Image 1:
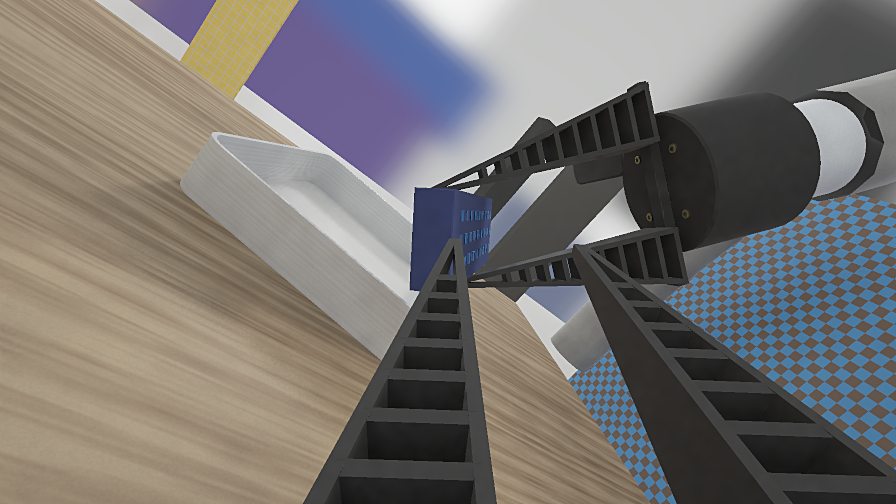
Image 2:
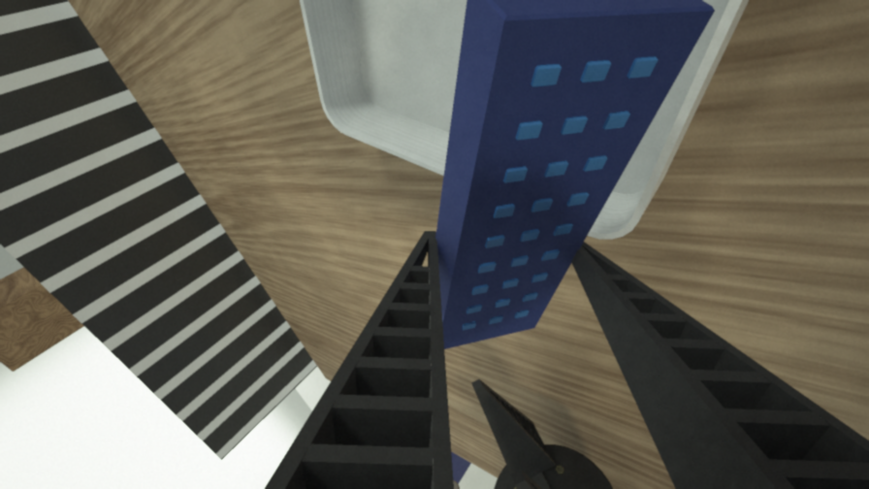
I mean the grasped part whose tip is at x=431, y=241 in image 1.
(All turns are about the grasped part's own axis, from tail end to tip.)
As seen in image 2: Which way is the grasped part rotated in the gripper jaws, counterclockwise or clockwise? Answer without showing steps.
Counterclockwise
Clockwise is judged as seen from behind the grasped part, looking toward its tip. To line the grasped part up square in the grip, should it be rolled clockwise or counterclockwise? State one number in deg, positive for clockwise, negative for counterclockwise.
17
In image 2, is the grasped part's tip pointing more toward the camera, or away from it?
Away
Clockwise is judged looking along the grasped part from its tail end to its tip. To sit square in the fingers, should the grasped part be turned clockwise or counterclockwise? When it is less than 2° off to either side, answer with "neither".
Clockwise
